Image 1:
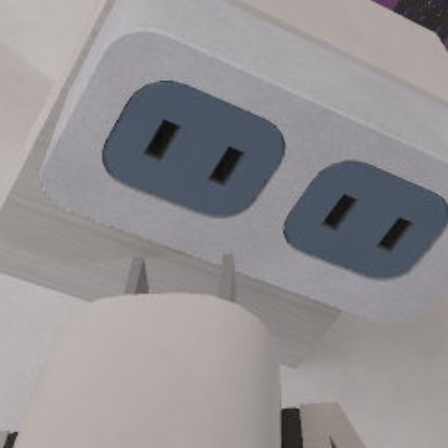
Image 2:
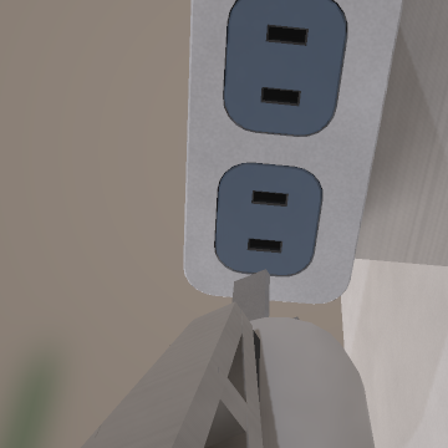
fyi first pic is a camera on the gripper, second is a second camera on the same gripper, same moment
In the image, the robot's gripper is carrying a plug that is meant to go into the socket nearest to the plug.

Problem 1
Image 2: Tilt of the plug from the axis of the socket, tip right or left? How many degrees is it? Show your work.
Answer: Tip at (268, 300)
20 mm back along its center line: (266, 401)
If it were straight, that would be at (264, 393)
The difference has a component of 1.9 px right
At about 6.9 px/mm, that's 1.9 / 6.9 = 0.3 mm
Its tail end leans asin(0.3 / 20) = 1° that way, so its tip points left
Answer: left, 1°
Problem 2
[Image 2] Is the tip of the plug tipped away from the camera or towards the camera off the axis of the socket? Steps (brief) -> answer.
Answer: Tip at (268, 300)
20 mm back along its center line: (266, 401)
If it were straight, that would be at (264, 393)
The difference has a component of 8.3 px away from the camera
At about 5.02 px/mm, that's 8.3 / 5.02 = 1.7 mm
Its tail end leans asin(1.7 / 20) = 5° that way, so its tip points towards the camera
Answer: towards
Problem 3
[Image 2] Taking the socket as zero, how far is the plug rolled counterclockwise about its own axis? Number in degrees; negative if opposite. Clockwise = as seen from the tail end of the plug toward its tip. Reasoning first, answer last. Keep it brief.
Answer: Across its tip, its midline runs from (253, 306) to (284, 294)
Matched to the socket, that would run from (251, 299) to (285, 301)
So it's rolled about 32° counterclockwise
Answer: 32
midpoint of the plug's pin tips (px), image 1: (185, 270)
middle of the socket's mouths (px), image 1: (194, 153)
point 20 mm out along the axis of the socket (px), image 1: (190, 232)
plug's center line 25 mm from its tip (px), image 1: (158, 435)
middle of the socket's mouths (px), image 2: (267, 222)
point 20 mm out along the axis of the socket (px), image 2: (264, 276)
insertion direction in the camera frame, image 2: [0.00, -0.39, 0.92]
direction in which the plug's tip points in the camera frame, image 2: [-0.01, -0.46, 0.89]
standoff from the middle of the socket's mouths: 26.9 mm
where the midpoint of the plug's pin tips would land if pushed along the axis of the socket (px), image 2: (271, 223)
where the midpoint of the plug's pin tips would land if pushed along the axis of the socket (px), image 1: (191, 157)
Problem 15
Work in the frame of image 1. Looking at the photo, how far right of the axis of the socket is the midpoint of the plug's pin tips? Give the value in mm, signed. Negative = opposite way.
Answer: -0.4
